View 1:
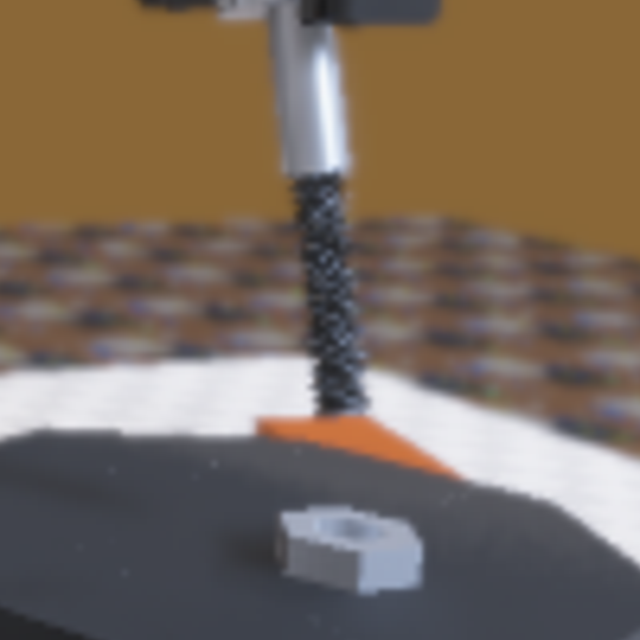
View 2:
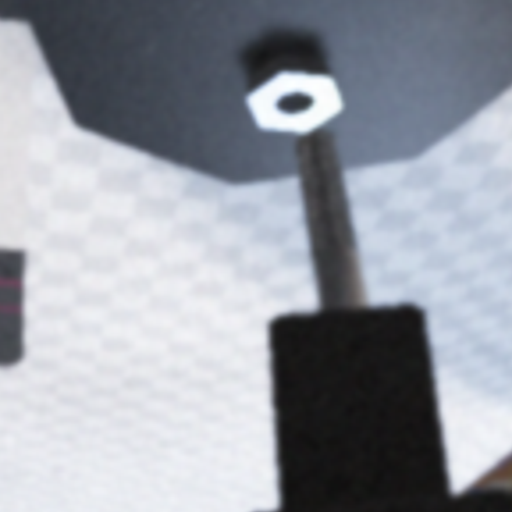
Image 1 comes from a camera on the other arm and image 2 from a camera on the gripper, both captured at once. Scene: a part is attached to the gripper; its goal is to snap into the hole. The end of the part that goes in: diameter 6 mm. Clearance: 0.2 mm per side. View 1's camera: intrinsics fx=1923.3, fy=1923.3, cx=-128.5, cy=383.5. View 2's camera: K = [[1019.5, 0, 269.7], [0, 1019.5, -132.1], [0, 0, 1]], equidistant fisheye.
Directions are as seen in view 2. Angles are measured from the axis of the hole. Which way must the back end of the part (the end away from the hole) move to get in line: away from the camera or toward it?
Away from the camera

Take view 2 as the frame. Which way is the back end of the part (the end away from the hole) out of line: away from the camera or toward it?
Toward it
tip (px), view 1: [342, 414]
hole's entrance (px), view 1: [350, 529]
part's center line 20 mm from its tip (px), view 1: [318, 197]
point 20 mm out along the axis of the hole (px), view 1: [377, 313]
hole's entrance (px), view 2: [295, 103]
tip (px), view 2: [315, 144]
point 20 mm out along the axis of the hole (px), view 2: [310, 223]
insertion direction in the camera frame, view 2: [-0.08, -0.63, 0.77]
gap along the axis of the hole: 9.8 mm
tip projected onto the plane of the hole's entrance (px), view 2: [307, 87]
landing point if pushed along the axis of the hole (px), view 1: [330, 516]
